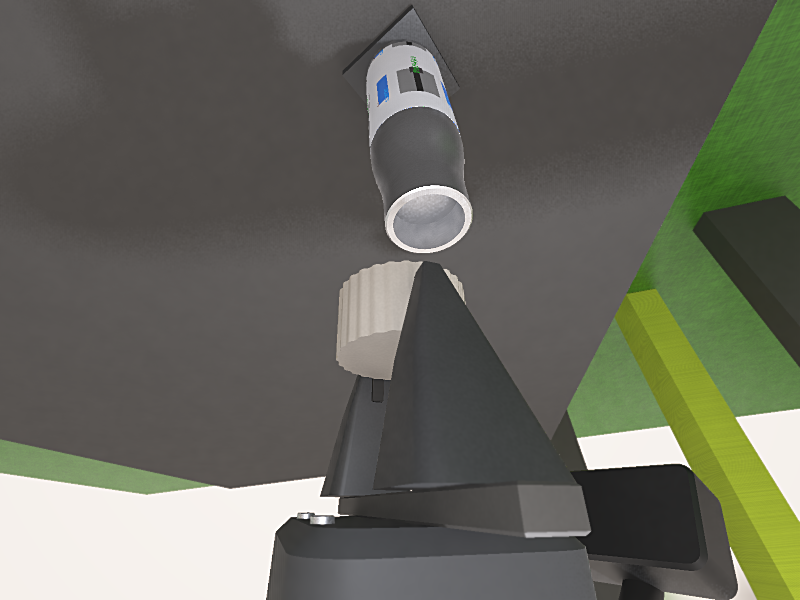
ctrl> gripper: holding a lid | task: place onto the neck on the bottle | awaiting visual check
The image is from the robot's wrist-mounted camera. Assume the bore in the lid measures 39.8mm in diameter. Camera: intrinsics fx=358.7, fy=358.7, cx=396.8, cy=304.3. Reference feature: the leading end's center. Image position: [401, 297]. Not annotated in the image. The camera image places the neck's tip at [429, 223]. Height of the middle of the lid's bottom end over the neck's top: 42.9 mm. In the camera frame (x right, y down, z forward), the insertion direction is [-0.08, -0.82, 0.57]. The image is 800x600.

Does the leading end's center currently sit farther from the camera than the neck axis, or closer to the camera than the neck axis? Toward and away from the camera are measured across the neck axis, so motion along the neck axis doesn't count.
closer

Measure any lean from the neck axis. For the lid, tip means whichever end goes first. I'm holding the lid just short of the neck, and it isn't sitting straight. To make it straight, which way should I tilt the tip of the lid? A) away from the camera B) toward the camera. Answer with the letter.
A

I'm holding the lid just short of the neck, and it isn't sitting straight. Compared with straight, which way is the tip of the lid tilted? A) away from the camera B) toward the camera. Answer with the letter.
B

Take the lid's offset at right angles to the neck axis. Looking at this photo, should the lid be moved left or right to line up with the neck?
It should be moved right.

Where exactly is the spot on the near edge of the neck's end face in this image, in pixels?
[425, 189]

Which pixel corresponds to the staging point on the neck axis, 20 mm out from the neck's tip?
[435, 257]

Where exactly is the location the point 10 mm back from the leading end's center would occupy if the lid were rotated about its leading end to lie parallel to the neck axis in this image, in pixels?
[403, 321]

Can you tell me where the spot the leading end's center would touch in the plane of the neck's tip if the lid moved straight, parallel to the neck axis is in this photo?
[393, 216]
